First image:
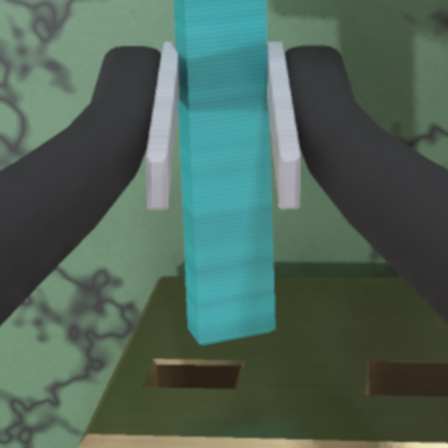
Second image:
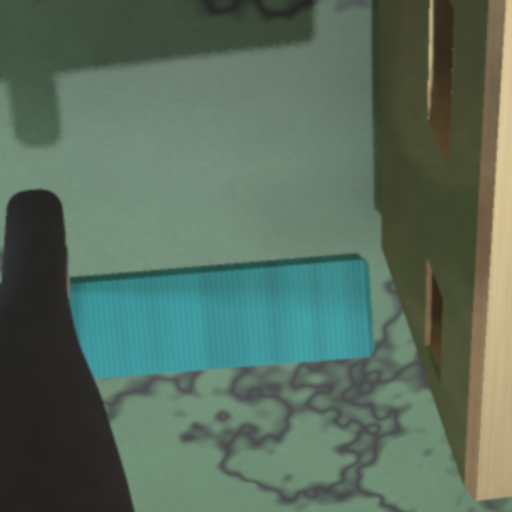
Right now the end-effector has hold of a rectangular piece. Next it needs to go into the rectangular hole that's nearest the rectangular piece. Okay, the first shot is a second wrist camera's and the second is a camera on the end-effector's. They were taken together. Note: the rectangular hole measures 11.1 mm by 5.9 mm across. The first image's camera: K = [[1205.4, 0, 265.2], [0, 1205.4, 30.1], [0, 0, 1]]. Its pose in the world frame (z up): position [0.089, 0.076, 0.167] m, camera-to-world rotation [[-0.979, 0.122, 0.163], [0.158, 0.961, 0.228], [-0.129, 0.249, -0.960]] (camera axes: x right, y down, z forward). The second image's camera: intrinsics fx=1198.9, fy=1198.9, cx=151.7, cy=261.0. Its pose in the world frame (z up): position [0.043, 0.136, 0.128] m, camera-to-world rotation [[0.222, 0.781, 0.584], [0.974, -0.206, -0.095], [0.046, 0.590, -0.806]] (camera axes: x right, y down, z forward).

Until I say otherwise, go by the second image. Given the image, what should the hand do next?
Tilt the rectangular piece's back end 2.3 deg down in the image, pivoting on its tip. Turn it 28.1 deg clockwise, as seen from its back end. Move the rectangular piece 3 mm down in the image and 5 mm away from the camera. Then push it straight in.

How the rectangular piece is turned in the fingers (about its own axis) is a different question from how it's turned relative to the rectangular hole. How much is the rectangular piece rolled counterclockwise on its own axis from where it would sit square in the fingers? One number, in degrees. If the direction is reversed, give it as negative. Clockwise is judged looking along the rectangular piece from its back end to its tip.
+18.6

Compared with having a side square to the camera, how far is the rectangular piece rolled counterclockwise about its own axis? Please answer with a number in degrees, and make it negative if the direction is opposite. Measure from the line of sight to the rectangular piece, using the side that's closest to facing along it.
-11.1

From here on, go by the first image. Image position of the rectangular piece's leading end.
(231, 332)

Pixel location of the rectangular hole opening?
(194, 373)

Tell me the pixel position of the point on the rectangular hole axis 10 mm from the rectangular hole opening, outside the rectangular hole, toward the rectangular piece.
(188, 301)

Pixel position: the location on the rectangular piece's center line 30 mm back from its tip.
(223, 95)

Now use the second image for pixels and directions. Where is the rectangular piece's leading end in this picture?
(369, 303)

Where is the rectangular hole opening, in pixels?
(433, 323)

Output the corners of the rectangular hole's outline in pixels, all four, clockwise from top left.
(427, 263), (441, 299), (439, 381), (426, 345)

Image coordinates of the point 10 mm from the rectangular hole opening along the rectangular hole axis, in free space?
(337, 334)

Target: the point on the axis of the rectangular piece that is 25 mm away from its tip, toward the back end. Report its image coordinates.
(120, 324)

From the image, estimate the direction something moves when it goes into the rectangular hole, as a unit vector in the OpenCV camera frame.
[0.99, -0.12, -0.03]

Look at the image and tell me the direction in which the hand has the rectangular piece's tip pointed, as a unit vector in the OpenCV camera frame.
[1.00, -0.08, -0.05]

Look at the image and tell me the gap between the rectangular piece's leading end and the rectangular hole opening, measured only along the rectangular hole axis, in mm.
7 mm

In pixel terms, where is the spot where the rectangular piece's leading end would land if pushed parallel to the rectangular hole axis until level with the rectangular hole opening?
(440, 295)

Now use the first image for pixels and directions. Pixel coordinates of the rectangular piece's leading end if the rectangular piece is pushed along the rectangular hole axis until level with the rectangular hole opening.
(235, 384)

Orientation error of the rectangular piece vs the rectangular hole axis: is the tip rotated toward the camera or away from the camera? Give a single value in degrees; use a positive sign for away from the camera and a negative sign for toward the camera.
-1.7

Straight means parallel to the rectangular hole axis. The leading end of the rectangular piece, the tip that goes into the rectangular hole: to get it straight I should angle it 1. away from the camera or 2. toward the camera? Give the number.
1
